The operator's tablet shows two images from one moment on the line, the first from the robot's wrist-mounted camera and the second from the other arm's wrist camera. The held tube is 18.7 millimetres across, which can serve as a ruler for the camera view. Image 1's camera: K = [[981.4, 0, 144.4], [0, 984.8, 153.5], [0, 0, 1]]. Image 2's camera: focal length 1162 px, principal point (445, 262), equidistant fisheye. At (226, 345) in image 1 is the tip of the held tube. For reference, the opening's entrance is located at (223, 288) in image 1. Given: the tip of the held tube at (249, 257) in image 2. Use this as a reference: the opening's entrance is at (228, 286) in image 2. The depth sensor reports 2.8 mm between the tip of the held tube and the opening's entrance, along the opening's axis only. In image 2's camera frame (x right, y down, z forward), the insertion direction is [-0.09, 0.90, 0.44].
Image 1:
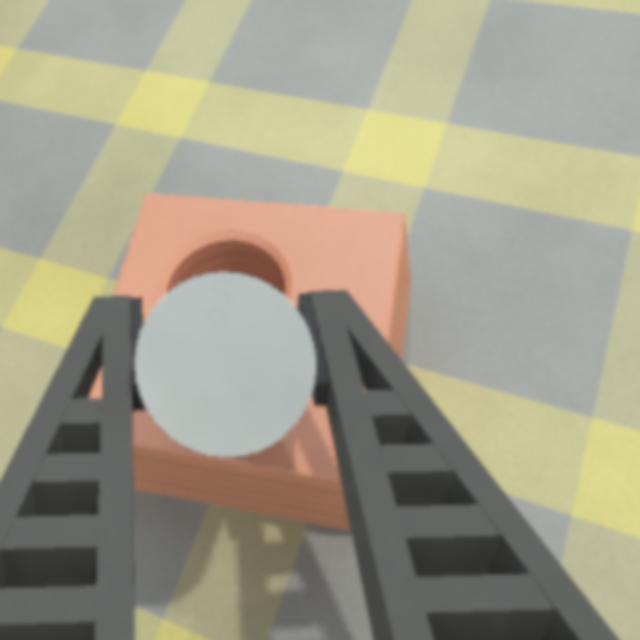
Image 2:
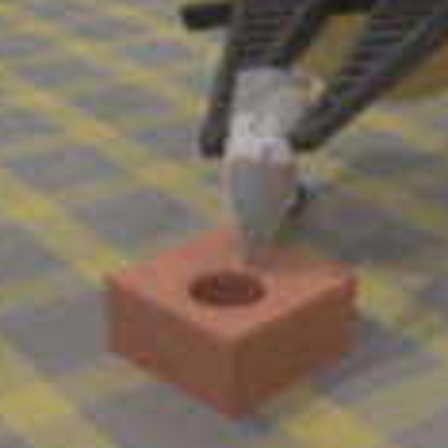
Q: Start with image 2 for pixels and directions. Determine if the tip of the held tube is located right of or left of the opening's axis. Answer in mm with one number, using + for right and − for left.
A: 5.2
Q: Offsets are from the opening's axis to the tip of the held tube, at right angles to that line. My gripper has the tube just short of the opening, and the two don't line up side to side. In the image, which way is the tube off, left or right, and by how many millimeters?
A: Right, 5.2 mm
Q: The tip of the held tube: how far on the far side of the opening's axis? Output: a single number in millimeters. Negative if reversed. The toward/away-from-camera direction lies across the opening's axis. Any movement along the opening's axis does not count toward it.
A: 10.4
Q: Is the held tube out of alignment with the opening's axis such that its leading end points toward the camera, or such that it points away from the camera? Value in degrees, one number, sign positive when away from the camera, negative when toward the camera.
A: -30
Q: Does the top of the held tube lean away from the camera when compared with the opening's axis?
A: Yes
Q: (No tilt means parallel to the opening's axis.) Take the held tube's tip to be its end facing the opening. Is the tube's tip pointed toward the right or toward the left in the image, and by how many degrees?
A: Toward the left, 7°
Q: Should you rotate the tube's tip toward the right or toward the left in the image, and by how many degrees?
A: Toward the right, 7°
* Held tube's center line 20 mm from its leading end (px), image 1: (226, 351)
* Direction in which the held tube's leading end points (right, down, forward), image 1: [0.09, 0.15, 0.98]
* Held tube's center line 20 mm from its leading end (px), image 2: (260, 177)
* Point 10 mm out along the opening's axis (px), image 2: (228, 249)
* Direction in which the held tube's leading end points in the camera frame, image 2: [-0.12, 0.99, -0.09]
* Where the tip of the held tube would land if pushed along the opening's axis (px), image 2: (249, 267)
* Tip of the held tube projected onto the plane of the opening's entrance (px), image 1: (230, 353)
